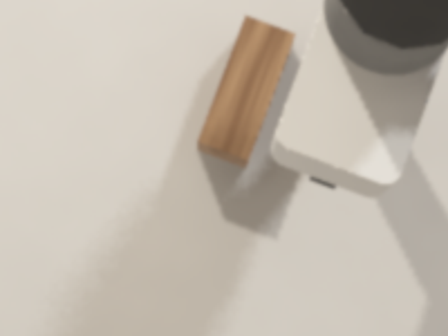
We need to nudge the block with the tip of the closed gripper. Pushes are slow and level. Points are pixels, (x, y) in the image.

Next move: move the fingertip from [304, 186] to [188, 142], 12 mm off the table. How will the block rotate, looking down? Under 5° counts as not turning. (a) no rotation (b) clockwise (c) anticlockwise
b
